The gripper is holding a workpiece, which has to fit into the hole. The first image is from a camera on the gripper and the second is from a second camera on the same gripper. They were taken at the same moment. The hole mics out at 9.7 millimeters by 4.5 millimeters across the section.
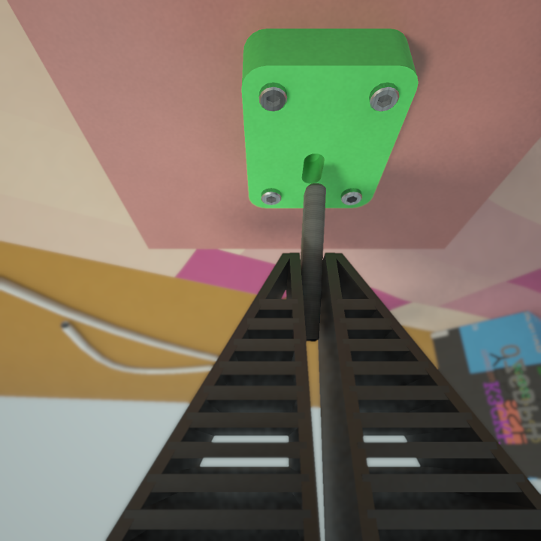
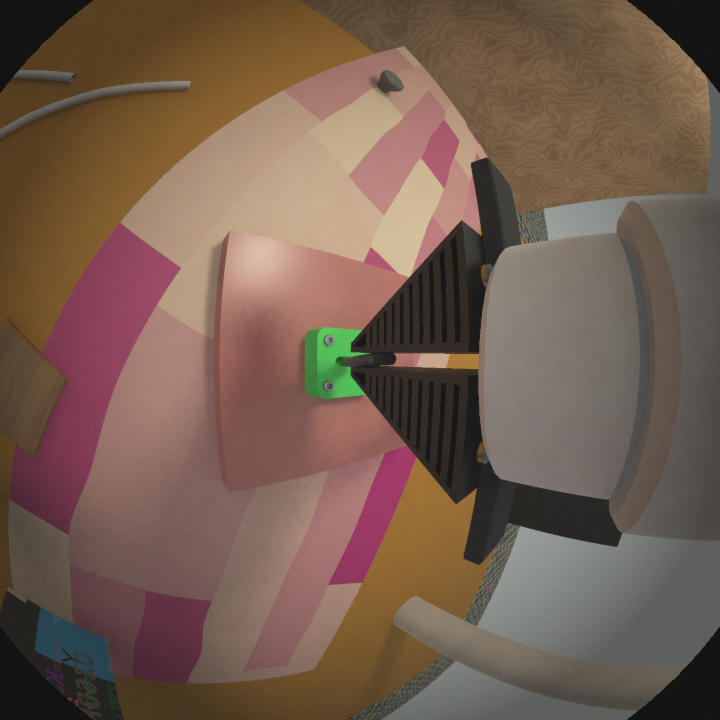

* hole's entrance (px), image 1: (312, 169)
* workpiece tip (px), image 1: (314, 189)
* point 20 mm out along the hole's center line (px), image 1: (318, 246)
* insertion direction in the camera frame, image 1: [0.00, -0.89, 0.45]
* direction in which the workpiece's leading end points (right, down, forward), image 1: [0.06, -0.99, 0.10]
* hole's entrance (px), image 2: (344, 361)
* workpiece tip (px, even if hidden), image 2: (352, 362)
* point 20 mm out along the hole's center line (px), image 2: (375, 362)
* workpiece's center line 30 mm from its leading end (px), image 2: (381, 358)
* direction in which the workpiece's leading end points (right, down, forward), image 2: [-0.35, 0.04, 0.94]
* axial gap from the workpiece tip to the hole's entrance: 6 mm
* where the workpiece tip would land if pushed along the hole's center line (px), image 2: (344, 361)
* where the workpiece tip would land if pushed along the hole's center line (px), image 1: (313, 169)

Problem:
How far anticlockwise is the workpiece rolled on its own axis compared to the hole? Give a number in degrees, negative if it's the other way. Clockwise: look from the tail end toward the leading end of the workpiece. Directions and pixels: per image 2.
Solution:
0

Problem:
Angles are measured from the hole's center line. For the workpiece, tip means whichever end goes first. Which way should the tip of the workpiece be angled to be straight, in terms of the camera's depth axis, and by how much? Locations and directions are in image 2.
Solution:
Toward the camera, 21°

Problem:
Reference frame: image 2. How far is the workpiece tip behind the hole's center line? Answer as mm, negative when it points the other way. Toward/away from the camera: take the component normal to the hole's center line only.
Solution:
0

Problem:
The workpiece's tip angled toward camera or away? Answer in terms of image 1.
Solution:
toward

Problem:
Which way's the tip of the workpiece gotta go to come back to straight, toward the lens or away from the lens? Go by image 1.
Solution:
Away

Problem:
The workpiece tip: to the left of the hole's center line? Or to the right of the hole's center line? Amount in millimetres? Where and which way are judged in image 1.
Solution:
0 mm
